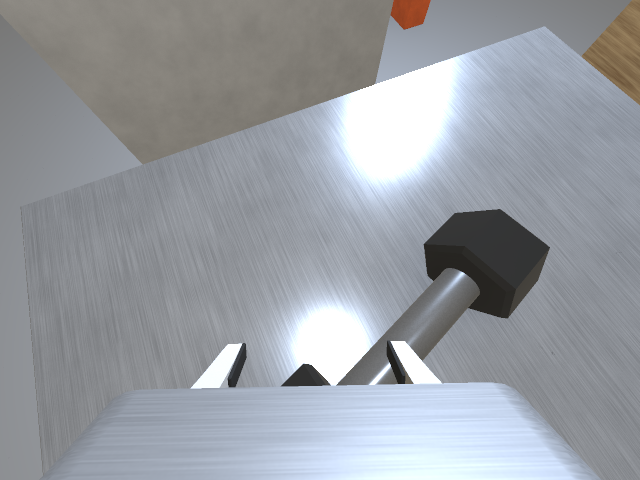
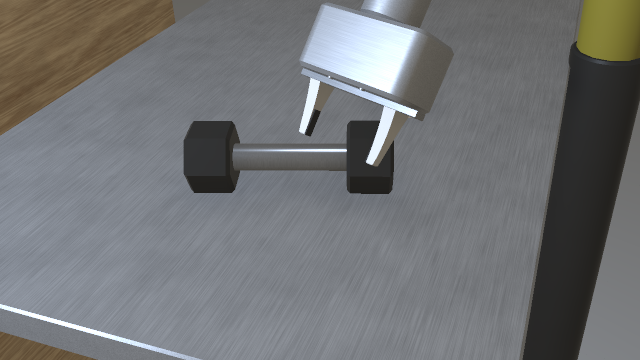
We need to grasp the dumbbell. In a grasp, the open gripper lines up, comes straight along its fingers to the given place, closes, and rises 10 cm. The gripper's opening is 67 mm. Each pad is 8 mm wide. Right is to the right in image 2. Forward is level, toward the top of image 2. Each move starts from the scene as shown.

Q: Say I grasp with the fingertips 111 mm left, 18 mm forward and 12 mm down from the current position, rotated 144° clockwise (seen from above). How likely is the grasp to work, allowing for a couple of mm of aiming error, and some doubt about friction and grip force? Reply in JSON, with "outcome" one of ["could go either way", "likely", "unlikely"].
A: {"outcome": "unlikely"}

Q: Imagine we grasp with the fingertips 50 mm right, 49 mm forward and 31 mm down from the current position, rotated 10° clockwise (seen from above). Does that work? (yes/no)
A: no
